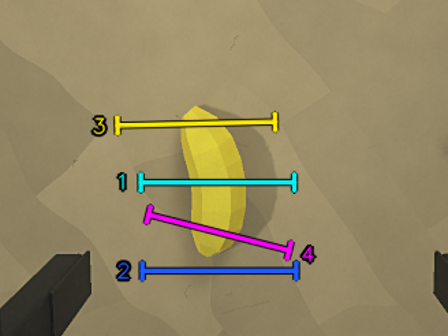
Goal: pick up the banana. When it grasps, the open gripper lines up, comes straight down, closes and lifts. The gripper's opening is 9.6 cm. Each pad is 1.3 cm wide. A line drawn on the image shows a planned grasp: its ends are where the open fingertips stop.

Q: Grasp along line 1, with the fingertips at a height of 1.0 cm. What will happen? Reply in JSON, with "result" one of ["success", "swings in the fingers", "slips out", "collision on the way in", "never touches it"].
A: {"result": "success"}
